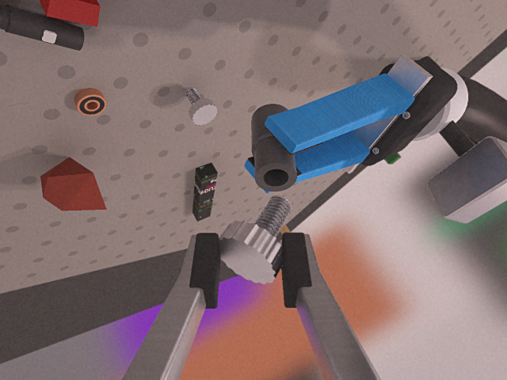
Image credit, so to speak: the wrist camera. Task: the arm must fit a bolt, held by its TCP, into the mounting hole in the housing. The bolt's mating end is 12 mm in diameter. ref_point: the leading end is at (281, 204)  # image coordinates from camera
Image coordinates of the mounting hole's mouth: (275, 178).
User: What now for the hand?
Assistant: Swing the bolt's back end 29° right and 6° farther from the camera, pivoting on its leading end. Shift the bolt 1.7 mm left and 4.9 mm closer to the camera. Then push it straight in.
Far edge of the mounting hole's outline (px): (276, 186)
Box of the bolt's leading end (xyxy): [270, 195, 292, 213]
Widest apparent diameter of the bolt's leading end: 24 px
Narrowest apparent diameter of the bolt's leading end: 15 px
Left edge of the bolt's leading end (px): (270, 201)
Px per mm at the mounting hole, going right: 2.0
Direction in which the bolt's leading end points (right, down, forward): [0.48, -0.64, 0.60]
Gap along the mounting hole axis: 12.9 mm
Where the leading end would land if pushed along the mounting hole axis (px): (279, 184)
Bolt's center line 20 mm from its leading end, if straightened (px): (284, 240)
